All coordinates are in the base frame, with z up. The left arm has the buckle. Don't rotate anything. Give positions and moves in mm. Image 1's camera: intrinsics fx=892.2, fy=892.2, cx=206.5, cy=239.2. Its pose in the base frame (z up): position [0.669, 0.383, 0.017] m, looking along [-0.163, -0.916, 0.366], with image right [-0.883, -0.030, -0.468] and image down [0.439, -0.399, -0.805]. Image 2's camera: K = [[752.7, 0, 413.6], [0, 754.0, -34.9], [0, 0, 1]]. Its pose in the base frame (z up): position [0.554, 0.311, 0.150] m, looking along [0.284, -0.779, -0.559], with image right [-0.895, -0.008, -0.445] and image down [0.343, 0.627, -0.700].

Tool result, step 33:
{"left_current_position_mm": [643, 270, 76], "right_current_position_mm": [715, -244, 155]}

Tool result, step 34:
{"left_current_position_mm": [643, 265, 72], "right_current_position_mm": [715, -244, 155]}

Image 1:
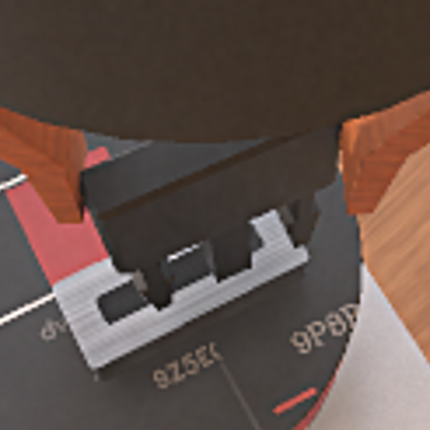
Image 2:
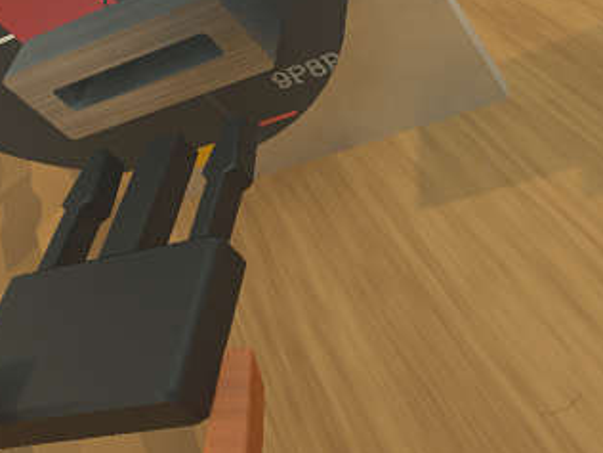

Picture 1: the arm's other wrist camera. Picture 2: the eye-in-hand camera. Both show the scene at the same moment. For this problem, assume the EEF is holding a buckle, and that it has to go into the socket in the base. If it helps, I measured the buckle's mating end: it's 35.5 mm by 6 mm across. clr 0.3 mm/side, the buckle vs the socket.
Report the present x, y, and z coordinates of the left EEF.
[643, 265, 72]
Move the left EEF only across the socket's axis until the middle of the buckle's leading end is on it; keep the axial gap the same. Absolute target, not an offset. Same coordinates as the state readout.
[650, 265, 80]
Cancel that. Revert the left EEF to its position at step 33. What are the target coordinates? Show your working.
Now at [643, 265, 72]
Move by [0, 5, 4]
x: 643 + 0 = 643
y: 265 + 5 = 270
z: 72 + 4 = 76
So: [643, 270, 76]
